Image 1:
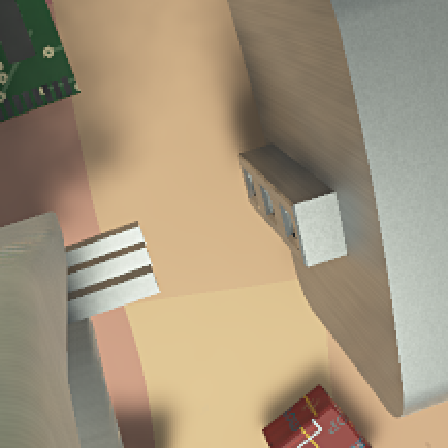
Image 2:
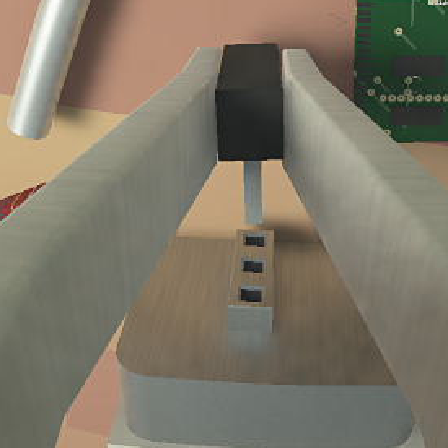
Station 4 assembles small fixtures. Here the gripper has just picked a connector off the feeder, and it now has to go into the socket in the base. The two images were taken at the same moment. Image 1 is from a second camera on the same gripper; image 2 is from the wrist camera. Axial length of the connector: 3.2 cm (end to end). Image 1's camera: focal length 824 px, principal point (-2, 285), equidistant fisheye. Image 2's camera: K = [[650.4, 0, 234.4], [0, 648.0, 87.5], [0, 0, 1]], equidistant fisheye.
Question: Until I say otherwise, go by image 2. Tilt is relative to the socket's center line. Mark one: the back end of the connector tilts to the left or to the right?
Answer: left
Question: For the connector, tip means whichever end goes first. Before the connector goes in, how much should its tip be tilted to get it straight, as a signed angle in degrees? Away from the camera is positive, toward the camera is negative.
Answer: +2°
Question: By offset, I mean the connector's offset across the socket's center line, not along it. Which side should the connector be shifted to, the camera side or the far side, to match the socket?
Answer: The far side, 4.1 mm.
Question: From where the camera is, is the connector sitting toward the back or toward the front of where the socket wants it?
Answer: front
